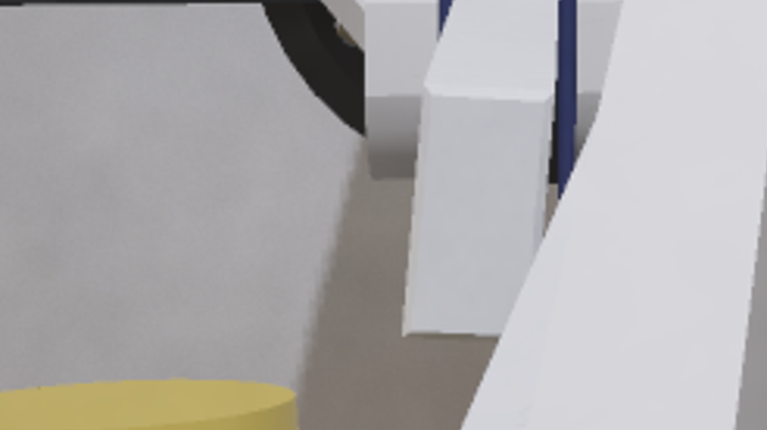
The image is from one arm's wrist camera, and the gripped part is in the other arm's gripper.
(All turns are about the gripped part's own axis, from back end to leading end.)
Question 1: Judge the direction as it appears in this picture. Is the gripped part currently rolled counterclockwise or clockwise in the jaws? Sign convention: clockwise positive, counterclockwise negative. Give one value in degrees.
5

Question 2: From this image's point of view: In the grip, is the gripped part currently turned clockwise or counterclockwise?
clockwise
